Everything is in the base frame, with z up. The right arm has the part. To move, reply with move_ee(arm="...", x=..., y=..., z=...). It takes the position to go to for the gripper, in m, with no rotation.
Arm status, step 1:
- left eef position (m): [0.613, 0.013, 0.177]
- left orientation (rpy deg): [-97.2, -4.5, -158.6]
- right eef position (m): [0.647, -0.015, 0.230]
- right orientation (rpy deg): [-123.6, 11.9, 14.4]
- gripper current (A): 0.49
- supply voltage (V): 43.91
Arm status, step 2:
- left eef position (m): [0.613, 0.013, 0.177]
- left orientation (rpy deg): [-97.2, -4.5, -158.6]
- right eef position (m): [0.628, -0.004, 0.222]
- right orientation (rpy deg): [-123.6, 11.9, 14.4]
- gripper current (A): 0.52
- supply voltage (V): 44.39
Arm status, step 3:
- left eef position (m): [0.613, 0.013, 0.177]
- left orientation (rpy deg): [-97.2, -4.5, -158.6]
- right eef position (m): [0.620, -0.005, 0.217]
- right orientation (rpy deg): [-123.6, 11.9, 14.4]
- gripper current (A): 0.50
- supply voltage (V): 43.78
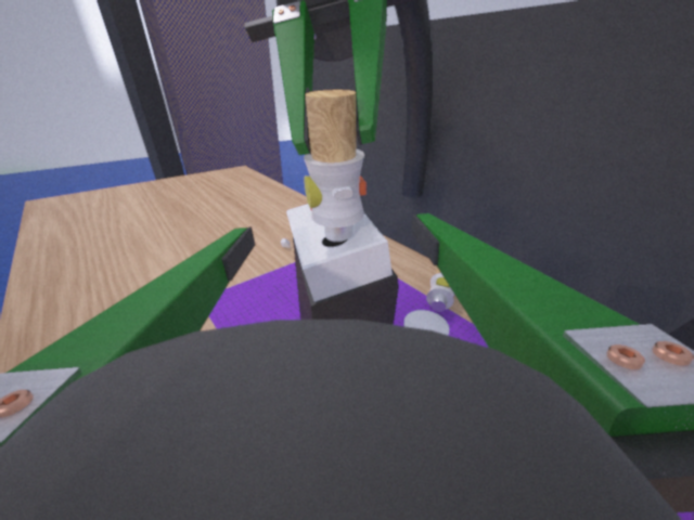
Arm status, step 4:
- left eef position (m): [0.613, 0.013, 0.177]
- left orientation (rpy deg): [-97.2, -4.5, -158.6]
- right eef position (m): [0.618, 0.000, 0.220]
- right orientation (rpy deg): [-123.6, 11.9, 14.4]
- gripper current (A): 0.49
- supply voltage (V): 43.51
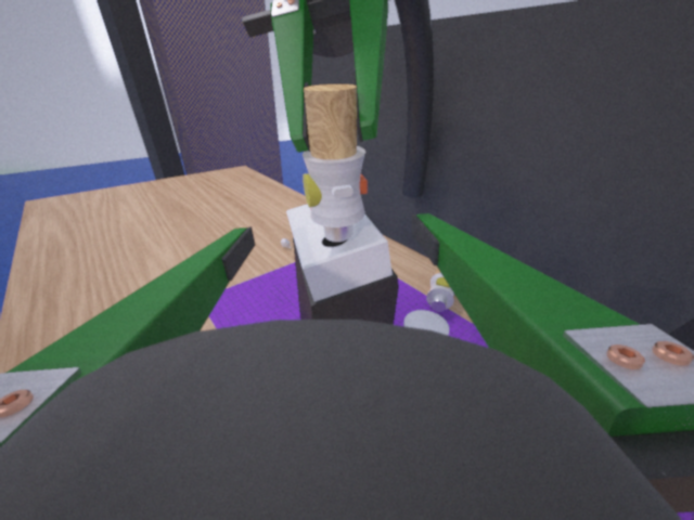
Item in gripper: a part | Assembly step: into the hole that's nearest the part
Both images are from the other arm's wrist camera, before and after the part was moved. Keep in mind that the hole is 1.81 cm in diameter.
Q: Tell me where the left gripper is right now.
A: [0.613, 0.013, 0.177]
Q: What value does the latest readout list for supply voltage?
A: 43.51 V
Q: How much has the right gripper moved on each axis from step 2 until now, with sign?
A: [-0.010, 0.004, -0.002]
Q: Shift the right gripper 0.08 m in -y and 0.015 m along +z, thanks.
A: move_ee(arm="right", x=0.618, y=-0.080, z=0.235)
